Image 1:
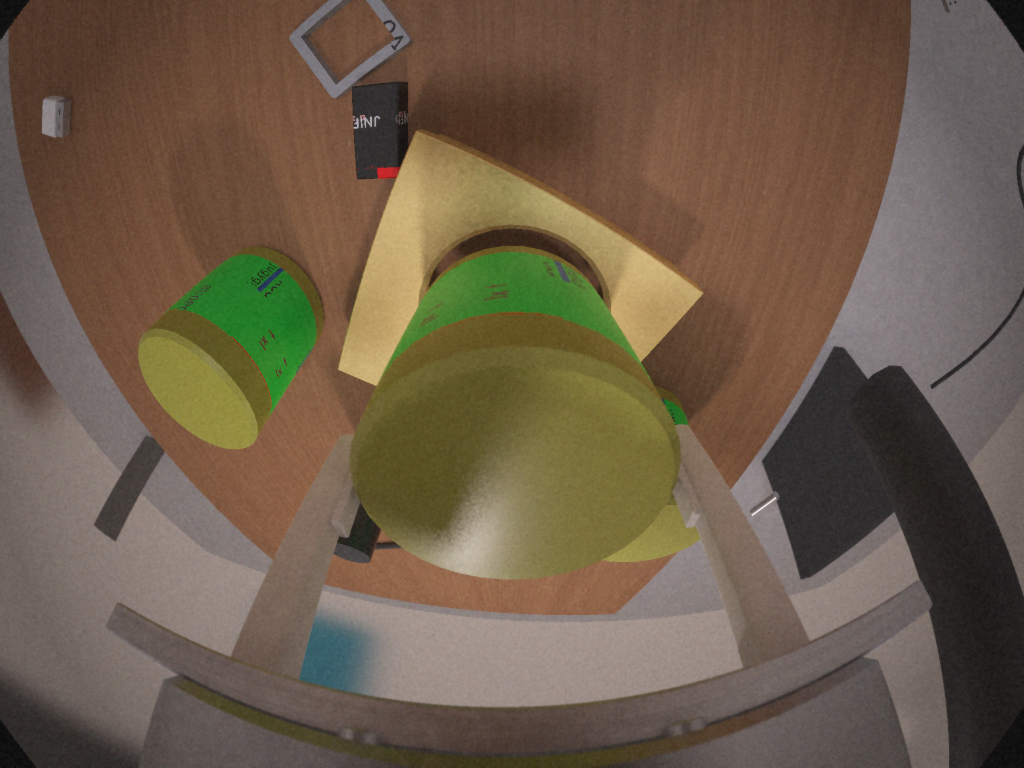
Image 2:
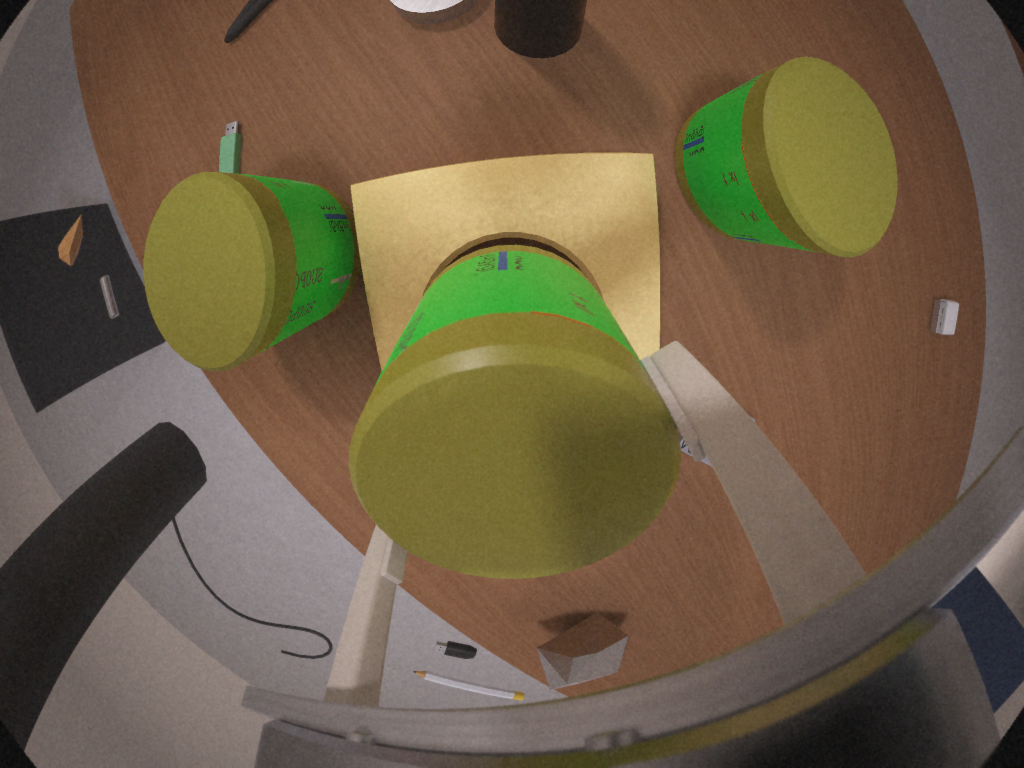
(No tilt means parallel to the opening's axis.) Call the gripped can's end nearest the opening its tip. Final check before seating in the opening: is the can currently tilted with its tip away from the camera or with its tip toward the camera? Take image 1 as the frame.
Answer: It is tilted with its tip 10° away from the camera.
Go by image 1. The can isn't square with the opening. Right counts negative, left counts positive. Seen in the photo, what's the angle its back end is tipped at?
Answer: -3°
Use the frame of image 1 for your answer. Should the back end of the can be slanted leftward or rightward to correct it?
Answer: It should be slanted leftward.
